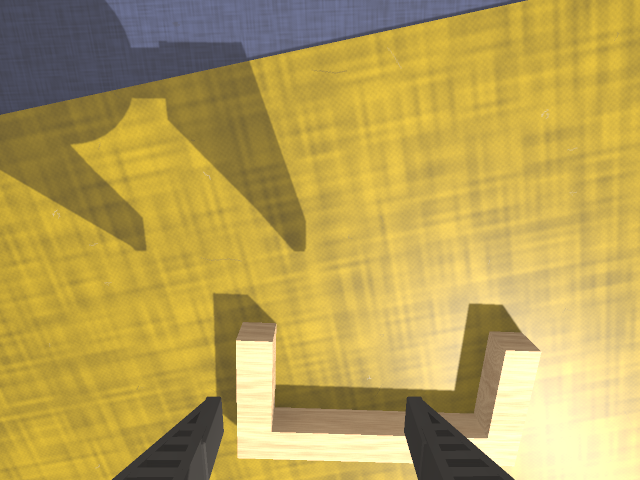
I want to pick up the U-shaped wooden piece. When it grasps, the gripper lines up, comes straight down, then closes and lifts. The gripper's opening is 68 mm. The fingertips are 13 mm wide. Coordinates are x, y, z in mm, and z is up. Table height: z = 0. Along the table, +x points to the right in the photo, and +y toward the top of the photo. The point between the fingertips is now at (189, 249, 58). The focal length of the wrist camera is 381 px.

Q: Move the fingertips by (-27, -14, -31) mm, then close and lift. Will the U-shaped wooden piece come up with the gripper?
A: No

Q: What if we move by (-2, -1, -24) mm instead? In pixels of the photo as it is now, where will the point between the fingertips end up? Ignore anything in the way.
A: (310, 376)

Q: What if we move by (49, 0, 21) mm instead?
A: (466, 458)
